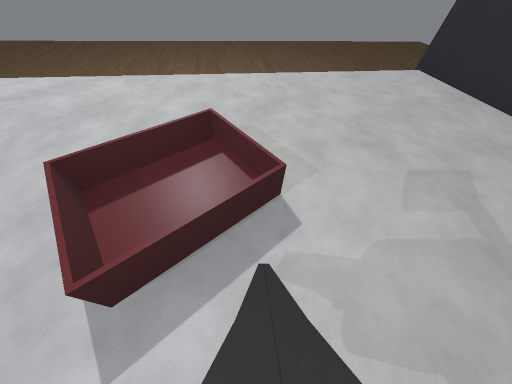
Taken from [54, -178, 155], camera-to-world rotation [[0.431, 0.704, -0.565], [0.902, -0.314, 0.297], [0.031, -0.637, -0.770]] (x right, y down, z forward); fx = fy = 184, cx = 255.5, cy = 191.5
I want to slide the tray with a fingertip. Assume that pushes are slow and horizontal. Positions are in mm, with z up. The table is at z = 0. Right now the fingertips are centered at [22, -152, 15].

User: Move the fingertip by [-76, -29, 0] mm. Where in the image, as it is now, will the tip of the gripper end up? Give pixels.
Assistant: [197, 207]

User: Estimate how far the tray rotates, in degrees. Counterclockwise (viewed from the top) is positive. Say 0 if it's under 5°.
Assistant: 0

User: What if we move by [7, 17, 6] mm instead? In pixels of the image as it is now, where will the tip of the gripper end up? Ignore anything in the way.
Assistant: [289, 268]
